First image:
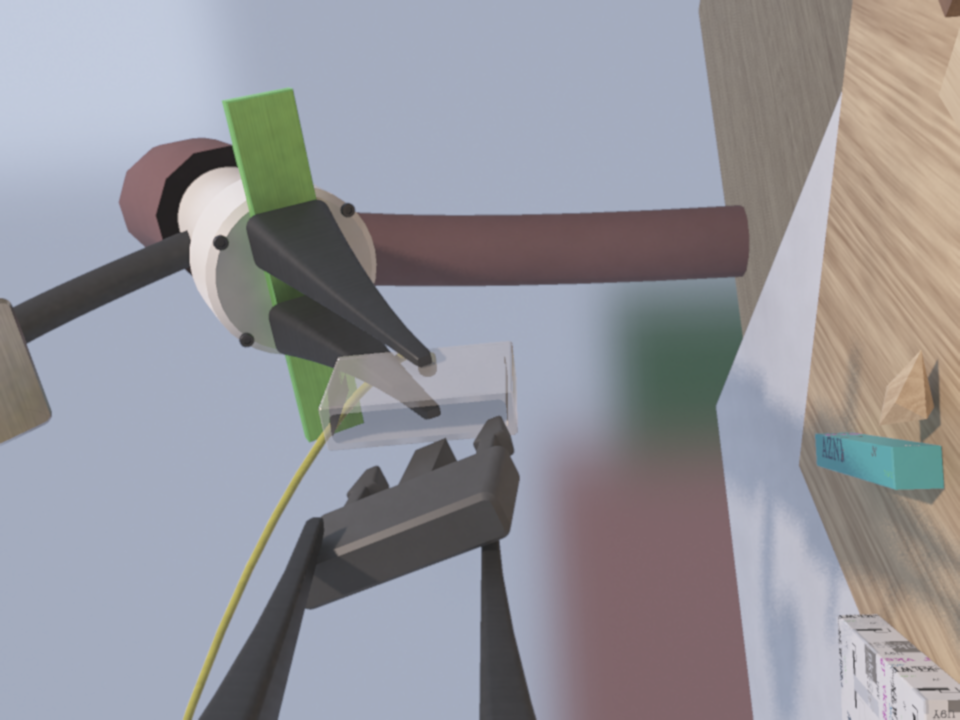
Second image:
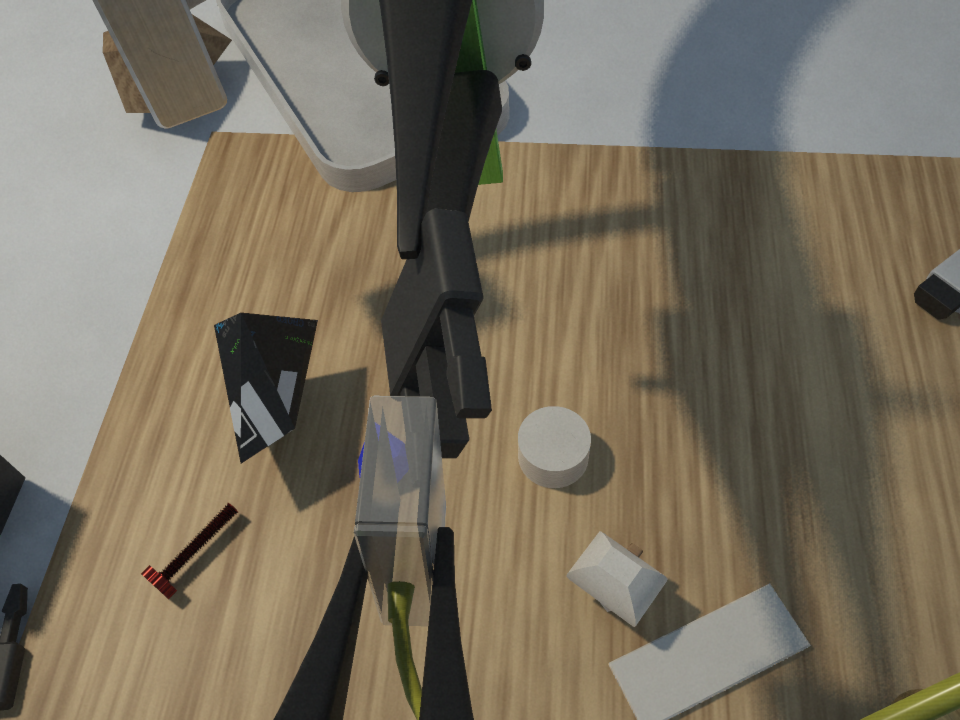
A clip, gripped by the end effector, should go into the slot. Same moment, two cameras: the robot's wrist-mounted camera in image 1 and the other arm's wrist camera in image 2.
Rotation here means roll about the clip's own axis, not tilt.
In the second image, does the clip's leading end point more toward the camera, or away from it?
toward
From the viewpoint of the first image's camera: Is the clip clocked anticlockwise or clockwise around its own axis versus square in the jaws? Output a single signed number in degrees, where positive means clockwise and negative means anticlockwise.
-26
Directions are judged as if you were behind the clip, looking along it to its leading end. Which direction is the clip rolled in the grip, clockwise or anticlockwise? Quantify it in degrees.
anticlockwise, 26 degrees
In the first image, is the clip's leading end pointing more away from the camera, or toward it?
away
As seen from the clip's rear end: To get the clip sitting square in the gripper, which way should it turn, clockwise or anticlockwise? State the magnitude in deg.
clockwise, 26 degrees
